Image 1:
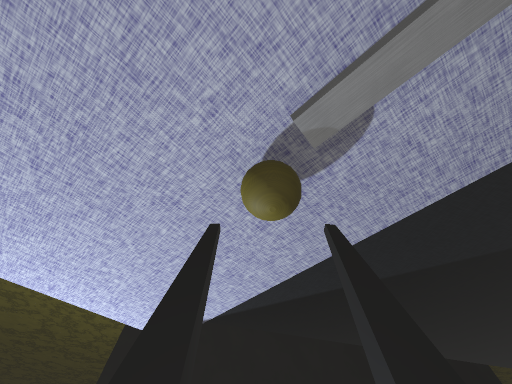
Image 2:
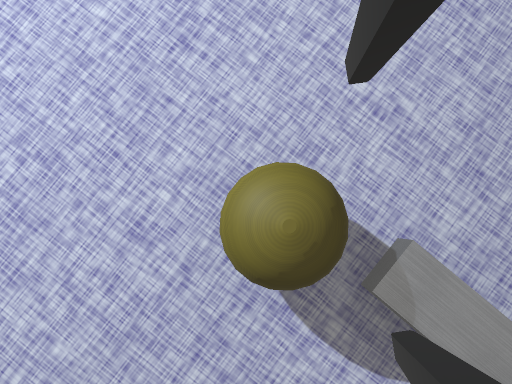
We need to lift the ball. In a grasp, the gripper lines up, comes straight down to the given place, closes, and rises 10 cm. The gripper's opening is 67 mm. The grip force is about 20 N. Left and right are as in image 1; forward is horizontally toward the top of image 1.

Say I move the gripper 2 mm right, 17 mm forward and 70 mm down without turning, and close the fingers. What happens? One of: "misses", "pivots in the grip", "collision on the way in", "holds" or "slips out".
misses

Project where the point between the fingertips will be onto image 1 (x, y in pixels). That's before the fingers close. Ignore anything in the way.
[271, 157]

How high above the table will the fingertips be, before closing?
32 mm
